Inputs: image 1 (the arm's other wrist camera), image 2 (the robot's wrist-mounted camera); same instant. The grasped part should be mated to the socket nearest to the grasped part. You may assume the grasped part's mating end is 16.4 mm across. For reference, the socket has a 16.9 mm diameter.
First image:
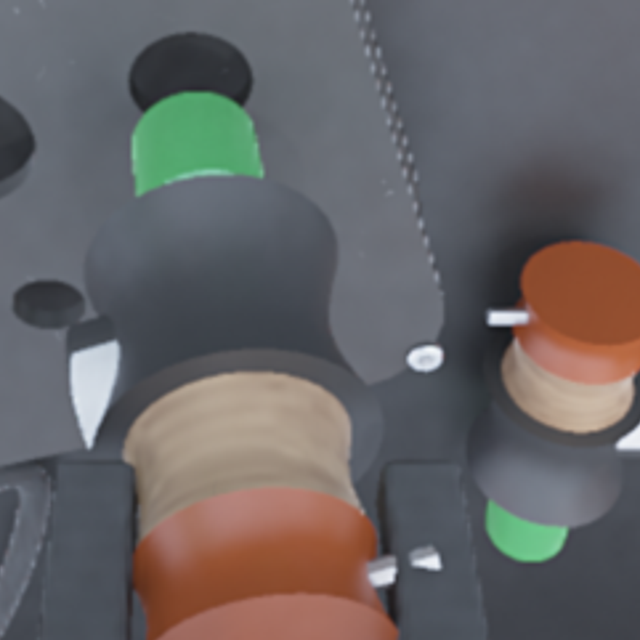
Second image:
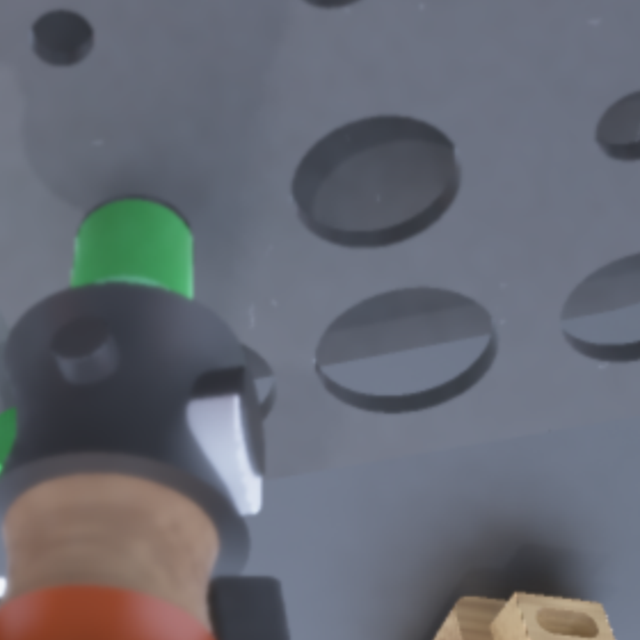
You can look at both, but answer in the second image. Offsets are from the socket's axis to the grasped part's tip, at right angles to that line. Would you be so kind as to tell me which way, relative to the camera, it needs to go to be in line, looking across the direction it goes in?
Away from the camera
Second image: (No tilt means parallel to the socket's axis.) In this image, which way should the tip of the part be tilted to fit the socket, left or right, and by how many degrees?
Left, 5 degrees
